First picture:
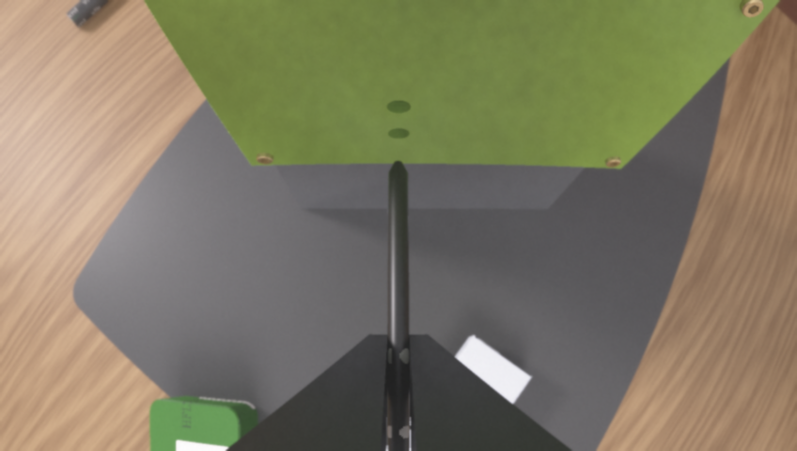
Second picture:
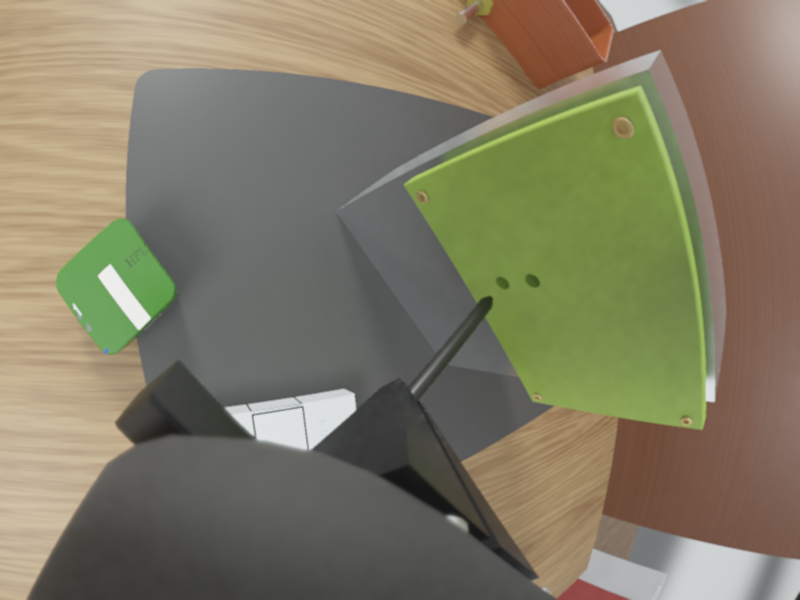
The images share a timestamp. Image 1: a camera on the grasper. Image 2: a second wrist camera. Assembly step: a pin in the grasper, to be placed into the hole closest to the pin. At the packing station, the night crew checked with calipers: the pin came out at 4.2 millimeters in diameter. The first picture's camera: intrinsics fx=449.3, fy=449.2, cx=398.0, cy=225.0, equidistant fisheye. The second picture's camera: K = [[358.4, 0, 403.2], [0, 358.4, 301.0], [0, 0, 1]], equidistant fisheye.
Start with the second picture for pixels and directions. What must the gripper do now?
It's lined up and straight, so slide it straight in.
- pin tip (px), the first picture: (398, 162)
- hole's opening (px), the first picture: (398, 133)
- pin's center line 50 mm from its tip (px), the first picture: (398, 407)
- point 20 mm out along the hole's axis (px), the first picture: (398, 220)
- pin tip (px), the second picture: (490, 297)
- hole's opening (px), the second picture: (502, 283)
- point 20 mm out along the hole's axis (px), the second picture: (466, 329)
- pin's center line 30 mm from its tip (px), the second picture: (428, 375)
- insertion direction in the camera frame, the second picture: [0.63, -0.64, 0.44]
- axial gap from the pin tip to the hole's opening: 7 mm
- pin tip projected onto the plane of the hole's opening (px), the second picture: (502, 282)
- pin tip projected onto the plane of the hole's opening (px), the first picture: (398, 133)
